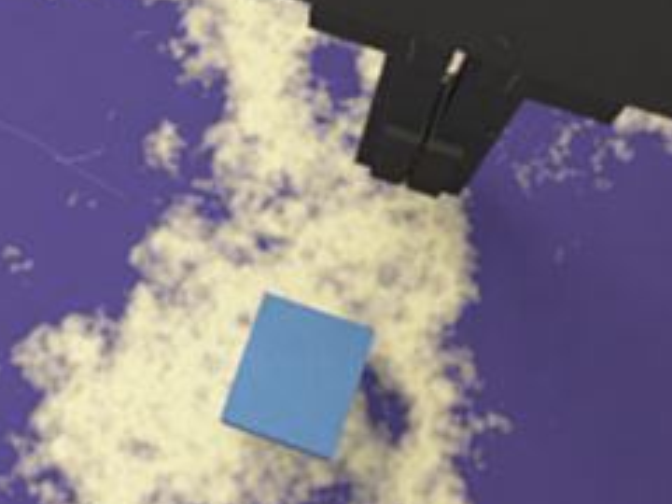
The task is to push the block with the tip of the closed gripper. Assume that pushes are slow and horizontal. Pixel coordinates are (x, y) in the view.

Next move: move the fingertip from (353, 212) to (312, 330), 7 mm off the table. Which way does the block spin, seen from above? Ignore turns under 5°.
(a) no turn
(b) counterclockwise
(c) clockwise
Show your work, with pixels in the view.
In the view, it goes mostly down.
The center of mass is at (296, 377).
The push's line passes through the center of mass.
Pushing down, through the center of mass, slides it with almost no turn.
Answer: a
